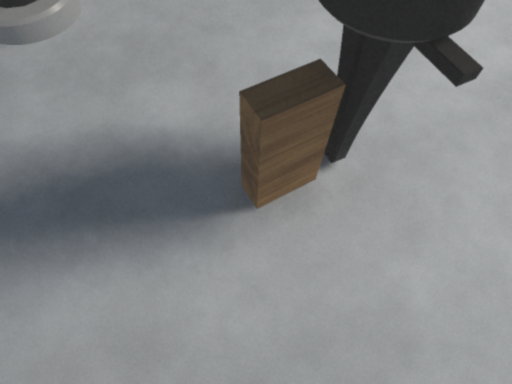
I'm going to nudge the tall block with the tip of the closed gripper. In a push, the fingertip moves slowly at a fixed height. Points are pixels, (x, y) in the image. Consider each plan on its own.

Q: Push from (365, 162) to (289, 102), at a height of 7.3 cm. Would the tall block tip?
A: Yes.

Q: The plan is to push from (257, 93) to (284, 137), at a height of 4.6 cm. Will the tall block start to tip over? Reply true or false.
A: true
